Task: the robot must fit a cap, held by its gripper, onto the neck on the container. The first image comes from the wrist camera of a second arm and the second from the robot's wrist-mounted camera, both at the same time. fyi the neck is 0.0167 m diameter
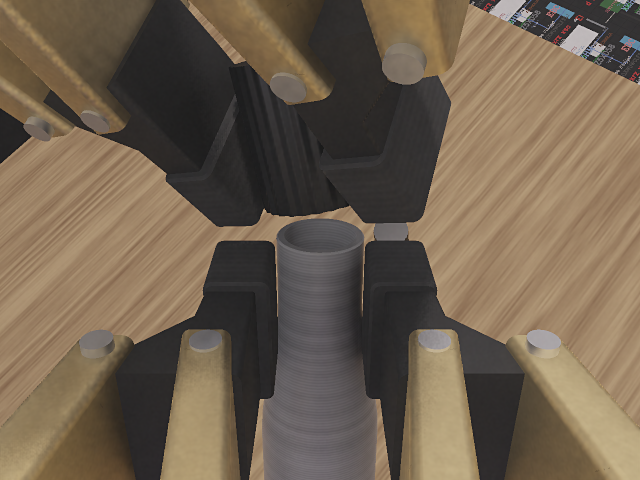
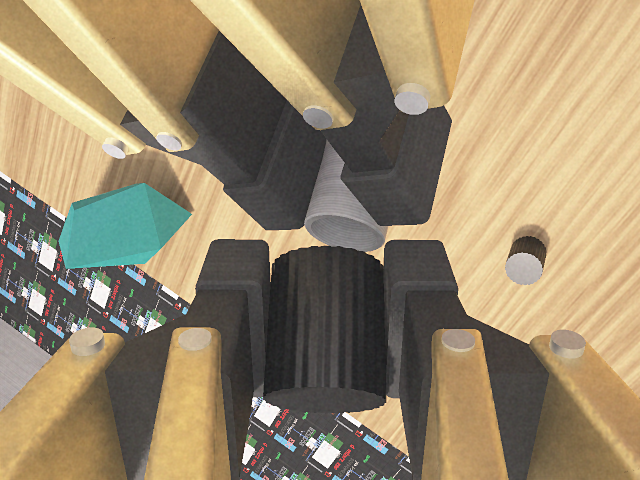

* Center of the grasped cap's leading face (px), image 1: (323, 194)
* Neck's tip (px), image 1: (320, 234)
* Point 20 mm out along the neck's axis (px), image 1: (320, 130)
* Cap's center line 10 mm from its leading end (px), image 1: (311, 141)
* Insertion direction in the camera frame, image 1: [0.00, 0.91, 0.41]
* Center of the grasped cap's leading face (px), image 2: (327, 269)
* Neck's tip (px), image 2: (343, 234)
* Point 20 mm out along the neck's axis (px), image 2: (319, 328)
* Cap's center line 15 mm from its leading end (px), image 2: (325, 344)
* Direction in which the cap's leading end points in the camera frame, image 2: [0.03, -0.90, 0.44]
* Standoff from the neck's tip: 9 mm
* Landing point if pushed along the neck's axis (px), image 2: (338, 230)
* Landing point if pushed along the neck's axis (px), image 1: (322, 237)

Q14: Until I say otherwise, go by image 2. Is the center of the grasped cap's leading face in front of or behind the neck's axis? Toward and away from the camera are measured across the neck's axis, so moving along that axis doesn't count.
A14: In front

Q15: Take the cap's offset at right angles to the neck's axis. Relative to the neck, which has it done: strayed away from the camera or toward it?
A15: toward

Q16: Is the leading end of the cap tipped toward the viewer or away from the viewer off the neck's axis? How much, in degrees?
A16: 3.8° away

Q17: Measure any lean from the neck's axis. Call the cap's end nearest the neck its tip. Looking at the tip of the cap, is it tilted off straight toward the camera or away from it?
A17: Away

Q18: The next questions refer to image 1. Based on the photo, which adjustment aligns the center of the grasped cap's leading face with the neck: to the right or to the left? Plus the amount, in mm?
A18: 0 mm

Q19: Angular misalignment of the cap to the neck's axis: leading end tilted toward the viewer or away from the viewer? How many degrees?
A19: 4.2° toward

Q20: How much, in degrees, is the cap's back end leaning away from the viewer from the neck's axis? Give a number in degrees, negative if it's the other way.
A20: 4.2
